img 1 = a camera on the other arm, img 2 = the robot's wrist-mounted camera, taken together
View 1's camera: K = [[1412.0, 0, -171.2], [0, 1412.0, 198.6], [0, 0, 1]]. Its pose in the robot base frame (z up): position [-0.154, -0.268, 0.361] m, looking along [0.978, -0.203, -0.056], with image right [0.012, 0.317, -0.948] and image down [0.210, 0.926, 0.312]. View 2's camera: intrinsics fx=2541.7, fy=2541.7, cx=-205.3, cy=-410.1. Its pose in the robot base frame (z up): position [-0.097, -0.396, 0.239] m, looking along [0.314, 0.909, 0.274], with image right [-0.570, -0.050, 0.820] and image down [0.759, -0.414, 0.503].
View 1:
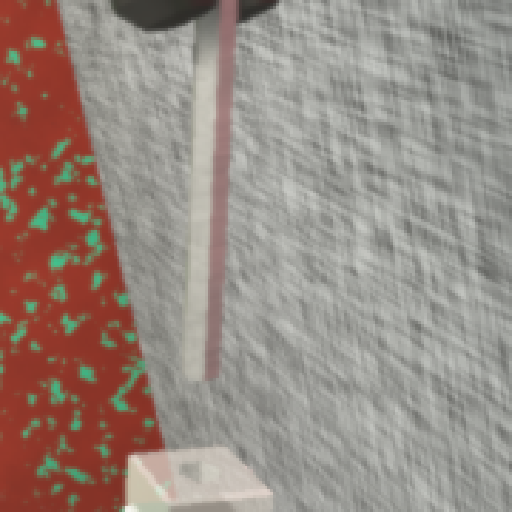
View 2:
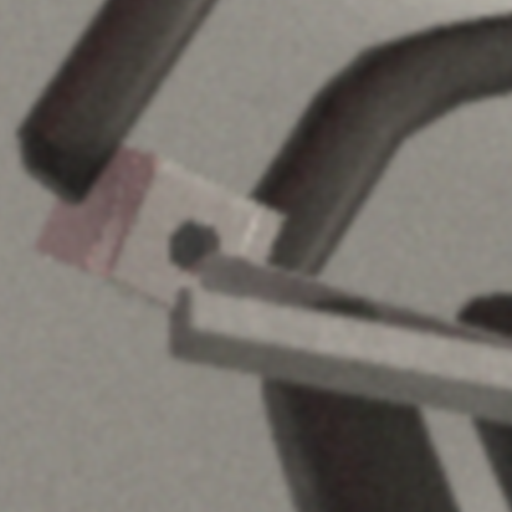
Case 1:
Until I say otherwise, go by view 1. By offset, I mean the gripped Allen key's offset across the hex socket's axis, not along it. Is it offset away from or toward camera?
Away

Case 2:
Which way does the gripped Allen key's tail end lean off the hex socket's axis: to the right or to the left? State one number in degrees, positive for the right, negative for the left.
-1

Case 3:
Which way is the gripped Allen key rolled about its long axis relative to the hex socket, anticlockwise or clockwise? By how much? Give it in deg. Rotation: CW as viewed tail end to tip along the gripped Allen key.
Anticlockwise, 15°

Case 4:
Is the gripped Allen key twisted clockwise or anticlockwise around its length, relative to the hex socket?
Anticlockwise

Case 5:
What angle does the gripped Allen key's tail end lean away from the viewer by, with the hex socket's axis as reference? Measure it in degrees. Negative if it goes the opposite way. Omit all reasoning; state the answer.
-1

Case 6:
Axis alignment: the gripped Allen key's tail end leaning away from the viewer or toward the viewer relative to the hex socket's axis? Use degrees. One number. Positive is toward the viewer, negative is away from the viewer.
+1

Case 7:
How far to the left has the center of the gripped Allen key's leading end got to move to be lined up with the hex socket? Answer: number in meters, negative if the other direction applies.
-0.001

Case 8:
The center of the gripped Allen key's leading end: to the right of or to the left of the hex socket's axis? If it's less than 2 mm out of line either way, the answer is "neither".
neither
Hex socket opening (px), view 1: (199, 471)
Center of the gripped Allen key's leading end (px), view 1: (200, 375)
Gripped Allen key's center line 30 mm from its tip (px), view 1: (214, 40)
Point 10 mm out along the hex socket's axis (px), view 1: (207, 368)
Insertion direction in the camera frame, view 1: [0.01, 0.95, 0.31]
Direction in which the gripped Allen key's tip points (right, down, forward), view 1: [0.04, 0.95, 0.31]
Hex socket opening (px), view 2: (194, 247)
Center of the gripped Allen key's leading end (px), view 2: (221, 277)
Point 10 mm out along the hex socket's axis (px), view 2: (235, 260)
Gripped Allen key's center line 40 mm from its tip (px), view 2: (468, 361)
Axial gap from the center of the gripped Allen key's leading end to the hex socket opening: 0.009 m
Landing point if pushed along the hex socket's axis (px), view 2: (186, 264)
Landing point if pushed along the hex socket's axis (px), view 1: (193, 464)

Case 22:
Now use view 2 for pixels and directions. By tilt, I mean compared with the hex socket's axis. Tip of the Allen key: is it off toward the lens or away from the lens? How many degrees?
Toward the lens, 2°

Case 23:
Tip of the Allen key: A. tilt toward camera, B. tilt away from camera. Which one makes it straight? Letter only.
B
